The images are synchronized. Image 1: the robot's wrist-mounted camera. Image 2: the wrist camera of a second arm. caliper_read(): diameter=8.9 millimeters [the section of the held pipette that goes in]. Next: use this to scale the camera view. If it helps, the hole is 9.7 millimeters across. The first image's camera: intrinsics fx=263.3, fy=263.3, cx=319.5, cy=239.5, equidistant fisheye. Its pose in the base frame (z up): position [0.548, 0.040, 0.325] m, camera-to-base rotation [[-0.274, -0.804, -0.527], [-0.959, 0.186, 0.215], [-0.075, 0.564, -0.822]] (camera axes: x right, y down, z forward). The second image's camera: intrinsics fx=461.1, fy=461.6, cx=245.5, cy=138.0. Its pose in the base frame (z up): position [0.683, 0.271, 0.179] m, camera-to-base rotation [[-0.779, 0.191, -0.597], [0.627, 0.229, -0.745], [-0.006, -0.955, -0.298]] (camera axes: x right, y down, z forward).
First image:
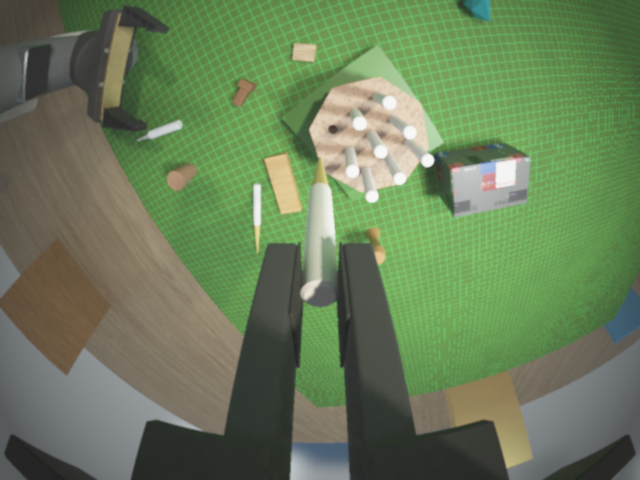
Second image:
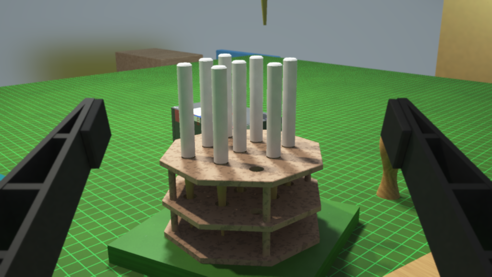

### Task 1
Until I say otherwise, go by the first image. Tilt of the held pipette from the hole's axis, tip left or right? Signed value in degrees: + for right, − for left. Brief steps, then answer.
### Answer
Tip at (319, 158)
50 mm back along its center line: (319, 188)
If it were straight, that would be at (311, 188)
The difference has a component of 8.0 px right
At about 2.14 px/mm, that's 8.0 / 2.14 = 3.7 mm
Its back end leans asin(3.7 / 50) = 4° that way, so its tip points left
So: -4

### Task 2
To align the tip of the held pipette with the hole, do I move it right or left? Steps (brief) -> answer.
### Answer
Tip at (319, 158), hole at (332, 129)
Gap along the axis ≈ 89.8 mm
Pushed straight in, it lands at (327, 131)
Its miss has a component of 5.9 px left
Scale that way ≈ 1.05 px/mm
Offset = 5.9 / 1.05 = 5.6 mm
So: right

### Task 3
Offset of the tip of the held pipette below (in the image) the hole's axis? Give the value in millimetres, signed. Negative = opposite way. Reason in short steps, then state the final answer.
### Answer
Tip at (319, 158), hole at (332, 129)
Gap along the axis ≈ 89.8 mm
Pushed straight in, it lands at (327, 131)
Its miss has a component of 2.6 px toward the bottom of the picture
Scale that way ≈ 1.01 px/mm
Offset = 2.6 / 1.01 = 2.6 mm
So: 2.6
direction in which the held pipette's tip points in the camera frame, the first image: [0.00, -0.56, 0.83]
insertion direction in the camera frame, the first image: [0.07, -0.56, 0.82]
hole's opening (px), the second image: (256, 169)
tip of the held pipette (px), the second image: (264, 25)
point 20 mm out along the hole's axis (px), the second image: (256, 139)
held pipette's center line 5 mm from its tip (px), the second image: (264, 16)
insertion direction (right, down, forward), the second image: [0.01, 0.95, 0.30]
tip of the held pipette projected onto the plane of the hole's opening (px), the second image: (263, 171)
